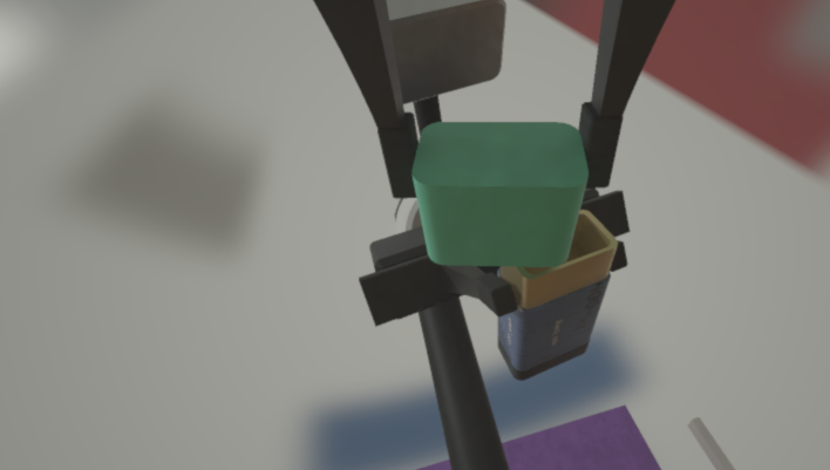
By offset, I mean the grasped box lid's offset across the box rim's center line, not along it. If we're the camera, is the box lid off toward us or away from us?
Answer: toward us
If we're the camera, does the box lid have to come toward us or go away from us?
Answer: away from us
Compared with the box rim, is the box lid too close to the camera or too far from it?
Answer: Too close
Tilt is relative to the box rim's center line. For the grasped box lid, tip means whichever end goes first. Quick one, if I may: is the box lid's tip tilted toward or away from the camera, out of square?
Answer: Away
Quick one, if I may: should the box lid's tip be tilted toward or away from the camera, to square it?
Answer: Toward
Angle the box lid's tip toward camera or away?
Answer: toward
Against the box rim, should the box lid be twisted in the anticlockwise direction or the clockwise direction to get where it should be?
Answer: anticlockwise
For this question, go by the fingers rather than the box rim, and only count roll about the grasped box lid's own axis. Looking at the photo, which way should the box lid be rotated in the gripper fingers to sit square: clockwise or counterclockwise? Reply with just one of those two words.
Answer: counterclockwise
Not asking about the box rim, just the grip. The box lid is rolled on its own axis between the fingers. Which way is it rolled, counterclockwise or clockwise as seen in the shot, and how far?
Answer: Clockwise, 4°
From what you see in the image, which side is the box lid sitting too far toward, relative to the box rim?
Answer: The left
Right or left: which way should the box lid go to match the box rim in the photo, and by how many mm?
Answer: Right, 17.8 mm
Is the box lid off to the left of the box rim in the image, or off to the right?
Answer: It's off to the left.
